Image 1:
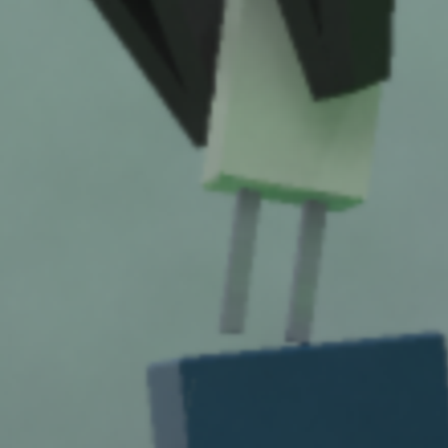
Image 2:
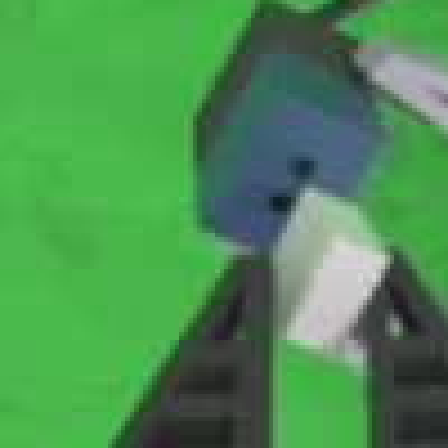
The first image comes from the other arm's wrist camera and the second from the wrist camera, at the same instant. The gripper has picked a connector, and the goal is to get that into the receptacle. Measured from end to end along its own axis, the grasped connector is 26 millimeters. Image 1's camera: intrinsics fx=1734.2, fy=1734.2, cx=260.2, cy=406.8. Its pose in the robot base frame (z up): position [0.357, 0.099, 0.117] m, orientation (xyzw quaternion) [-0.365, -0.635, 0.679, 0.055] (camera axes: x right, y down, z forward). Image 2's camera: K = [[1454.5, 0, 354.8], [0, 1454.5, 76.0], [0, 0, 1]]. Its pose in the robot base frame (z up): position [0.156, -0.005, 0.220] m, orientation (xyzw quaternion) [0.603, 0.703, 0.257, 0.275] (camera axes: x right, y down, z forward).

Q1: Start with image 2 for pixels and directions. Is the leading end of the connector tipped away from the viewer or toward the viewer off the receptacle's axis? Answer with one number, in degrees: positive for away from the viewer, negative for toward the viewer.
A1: 12.1
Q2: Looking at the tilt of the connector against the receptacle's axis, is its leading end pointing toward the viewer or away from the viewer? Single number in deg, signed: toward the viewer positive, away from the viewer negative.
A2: -12.1
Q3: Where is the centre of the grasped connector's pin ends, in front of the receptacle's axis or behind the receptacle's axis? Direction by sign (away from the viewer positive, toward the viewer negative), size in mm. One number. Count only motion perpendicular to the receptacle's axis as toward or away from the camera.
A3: 2
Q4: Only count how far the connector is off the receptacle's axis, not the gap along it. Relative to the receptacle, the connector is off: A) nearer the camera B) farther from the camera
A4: B
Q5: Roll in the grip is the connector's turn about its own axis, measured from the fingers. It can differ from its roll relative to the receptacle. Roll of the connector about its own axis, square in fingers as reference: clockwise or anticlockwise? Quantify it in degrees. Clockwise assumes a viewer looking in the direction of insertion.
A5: Clockwise, 28.3°
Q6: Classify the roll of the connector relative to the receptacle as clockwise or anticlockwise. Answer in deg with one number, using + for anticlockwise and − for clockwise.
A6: 1.1
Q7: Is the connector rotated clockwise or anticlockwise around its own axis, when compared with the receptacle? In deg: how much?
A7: Anticlockwise, 1.1°
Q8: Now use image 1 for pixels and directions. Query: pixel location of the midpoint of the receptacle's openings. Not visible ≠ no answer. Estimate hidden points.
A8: [289, 347]
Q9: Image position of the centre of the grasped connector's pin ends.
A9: [264, 337]
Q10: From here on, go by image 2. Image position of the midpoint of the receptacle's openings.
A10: [291, 186]
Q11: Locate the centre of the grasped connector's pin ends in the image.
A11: [291, 209]
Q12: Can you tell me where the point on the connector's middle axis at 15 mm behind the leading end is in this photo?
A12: [315, 257]
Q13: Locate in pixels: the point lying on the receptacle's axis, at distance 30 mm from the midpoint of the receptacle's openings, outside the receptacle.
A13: [313, 353]
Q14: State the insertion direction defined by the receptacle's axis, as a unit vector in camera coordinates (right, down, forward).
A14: [-0.11, -0.46, 0.88]
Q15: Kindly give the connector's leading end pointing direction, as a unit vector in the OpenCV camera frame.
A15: [-0.21, -0.25, 0.95]
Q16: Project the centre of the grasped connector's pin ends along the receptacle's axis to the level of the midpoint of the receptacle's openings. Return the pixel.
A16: [290, 204]
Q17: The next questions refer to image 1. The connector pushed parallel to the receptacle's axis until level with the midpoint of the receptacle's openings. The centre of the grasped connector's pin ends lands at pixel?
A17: [265, 350]
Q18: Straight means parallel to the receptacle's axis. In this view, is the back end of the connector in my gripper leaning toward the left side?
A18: No
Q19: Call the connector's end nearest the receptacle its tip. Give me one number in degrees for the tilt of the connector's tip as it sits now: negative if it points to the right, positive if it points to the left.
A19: +13.4°
